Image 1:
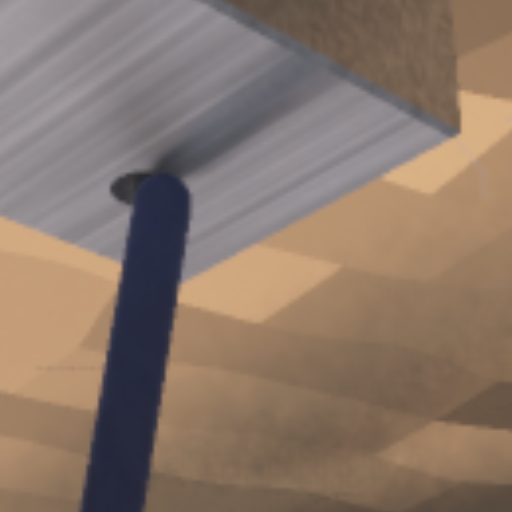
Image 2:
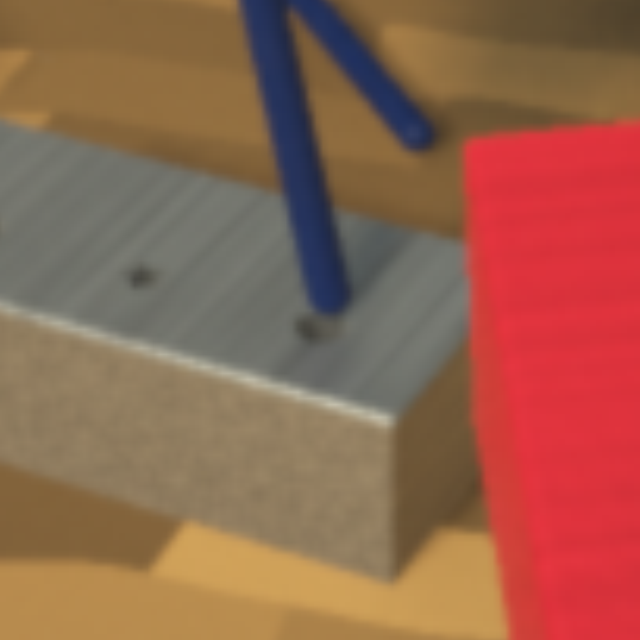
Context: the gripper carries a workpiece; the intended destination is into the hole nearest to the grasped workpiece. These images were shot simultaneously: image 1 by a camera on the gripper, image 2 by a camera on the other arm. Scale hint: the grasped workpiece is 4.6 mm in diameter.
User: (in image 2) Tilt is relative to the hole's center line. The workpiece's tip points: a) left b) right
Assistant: b
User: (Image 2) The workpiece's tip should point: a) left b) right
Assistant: a
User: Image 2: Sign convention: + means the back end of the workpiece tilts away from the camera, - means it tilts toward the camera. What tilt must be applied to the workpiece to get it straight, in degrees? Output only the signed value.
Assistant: -4
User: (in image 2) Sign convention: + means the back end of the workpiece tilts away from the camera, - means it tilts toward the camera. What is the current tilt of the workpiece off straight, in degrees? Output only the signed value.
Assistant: +4
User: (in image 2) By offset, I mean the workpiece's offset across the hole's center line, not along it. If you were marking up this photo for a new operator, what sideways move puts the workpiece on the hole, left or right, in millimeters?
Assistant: Left, 1.2 mm
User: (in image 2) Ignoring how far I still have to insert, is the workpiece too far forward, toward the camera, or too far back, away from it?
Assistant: It's too far back.
